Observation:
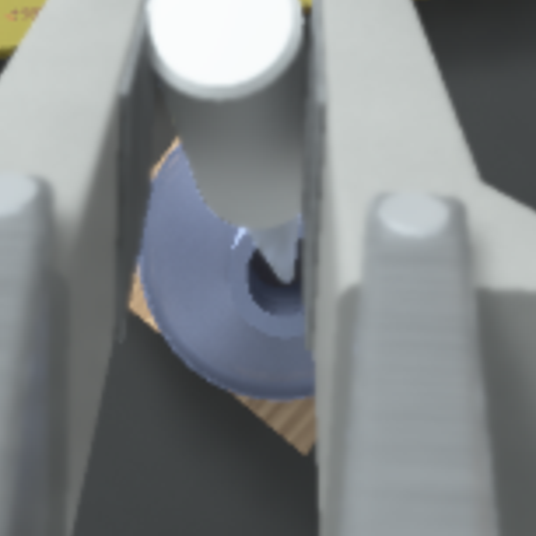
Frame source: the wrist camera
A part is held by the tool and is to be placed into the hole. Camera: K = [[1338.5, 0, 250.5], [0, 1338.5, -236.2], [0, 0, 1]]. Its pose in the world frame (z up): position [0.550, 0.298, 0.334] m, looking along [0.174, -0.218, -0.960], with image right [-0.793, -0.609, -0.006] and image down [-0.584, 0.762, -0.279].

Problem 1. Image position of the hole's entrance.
[285, 275]

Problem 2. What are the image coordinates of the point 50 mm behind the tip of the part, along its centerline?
[254, 151]

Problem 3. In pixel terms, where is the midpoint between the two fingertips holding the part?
[230, 92]

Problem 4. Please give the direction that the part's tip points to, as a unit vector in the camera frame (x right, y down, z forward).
[0.09, 0.59, 0.80]

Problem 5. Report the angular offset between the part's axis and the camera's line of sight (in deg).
16°

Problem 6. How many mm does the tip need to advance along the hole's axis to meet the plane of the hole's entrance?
Can't tell exactly from nearly end-on: roughly 0 to 10 mm. A side view would settle it.

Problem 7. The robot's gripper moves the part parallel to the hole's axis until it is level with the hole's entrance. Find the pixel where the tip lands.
[285, 274]

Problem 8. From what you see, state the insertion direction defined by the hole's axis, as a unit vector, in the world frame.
[0.00, 0.00, -1.00]

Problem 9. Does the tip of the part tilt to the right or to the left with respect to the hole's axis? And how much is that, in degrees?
Right, 5°

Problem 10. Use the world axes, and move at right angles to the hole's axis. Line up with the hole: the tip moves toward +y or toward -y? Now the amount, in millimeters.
+y, 0.1 mm

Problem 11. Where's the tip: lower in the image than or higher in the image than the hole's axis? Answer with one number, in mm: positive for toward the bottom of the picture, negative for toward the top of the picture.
-0.1

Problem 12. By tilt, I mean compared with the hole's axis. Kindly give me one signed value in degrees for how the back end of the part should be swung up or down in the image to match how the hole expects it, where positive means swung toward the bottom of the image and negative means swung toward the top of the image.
+20°

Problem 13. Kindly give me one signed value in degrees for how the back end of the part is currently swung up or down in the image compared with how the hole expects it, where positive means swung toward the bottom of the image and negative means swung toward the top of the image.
-20°
